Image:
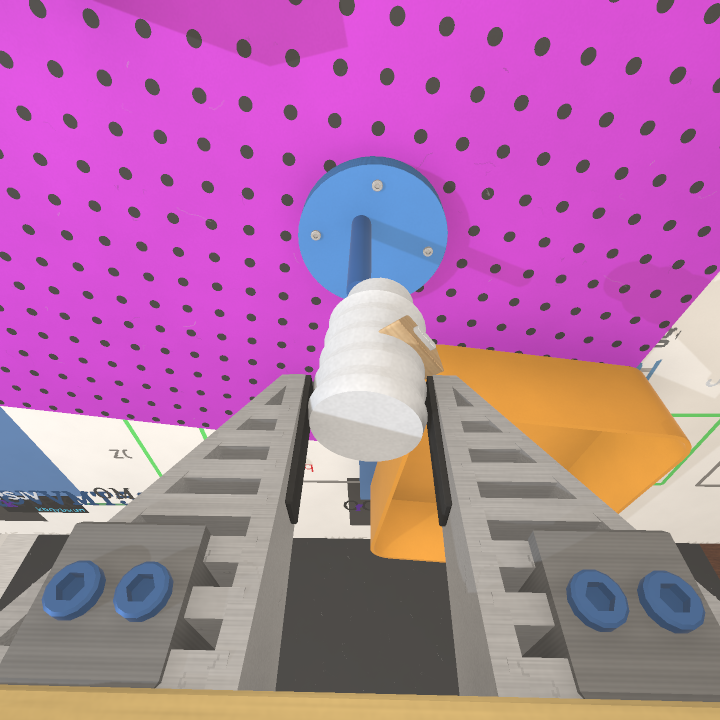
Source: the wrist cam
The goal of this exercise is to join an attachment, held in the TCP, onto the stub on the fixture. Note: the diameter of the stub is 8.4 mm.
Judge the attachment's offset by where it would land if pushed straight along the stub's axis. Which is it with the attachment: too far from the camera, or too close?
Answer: Too close to the camera, 14.1 mm.

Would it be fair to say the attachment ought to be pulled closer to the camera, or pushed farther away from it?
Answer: pushed

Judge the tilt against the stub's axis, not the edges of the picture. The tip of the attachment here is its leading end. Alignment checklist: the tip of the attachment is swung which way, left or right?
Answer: right

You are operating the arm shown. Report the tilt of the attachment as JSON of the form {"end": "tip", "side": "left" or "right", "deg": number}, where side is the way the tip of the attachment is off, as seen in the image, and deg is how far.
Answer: {"end": "tip", "side": "right", "deg": 5}

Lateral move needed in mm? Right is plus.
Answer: -6.2 mm

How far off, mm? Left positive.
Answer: -6.2 mm

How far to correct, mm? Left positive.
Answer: 6.2 mm
